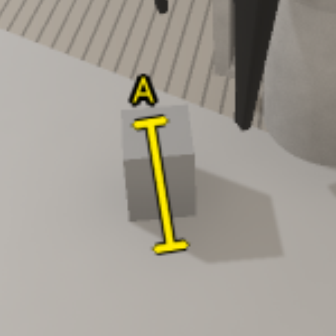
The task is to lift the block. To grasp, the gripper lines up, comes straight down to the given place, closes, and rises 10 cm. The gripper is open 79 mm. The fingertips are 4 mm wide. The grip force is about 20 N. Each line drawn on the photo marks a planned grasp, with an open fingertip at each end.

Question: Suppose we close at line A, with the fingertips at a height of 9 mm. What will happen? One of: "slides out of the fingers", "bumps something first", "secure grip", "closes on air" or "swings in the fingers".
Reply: secure grip
